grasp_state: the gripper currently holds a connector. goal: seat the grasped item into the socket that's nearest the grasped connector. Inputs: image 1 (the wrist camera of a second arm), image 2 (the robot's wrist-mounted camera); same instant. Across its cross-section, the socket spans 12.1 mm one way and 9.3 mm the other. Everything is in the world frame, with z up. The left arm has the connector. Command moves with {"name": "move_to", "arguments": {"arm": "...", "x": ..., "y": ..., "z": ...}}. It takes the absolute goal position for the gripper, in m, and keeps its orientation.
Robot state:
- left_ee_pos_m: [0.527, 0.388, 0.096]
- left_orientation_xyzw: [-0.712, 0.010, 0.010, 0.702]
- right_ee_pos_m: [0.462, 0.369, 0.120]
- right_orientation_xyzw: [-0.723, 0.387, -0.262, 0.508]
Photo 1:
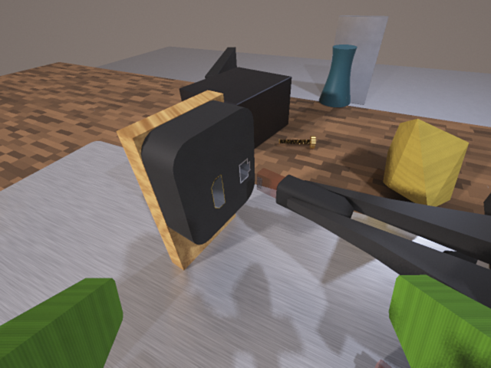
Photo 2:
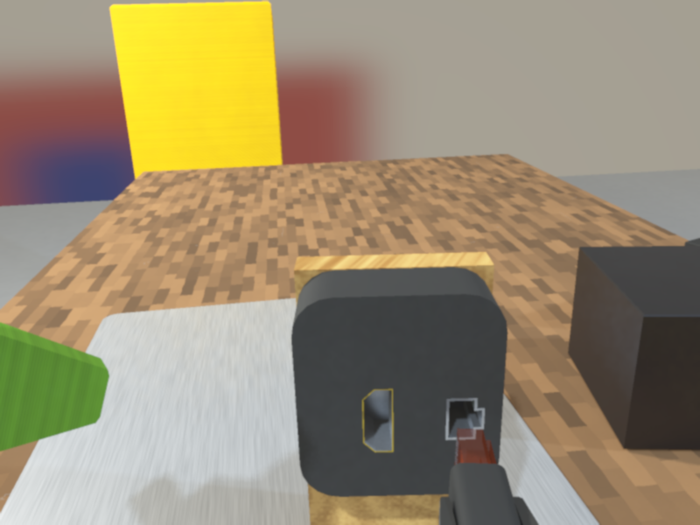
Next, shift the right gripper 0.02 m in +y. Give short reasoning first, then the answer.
Now at [0.462, 0.369, 0.120]
Move by [0.000, 0.020, 0.000]
x: 0.462 + 0.000 = 0.462
y: 0.369 + 0.020 = 0.389
z: 0.120 + 0.000 = 0.120
=> {"name": "move_to", "arguments": {"arm": "right", "x": 0.462, "y": 0.389, "z": 0.120}}
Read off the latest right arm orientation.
[-0.723, 0.387, -0.262, 0.508]
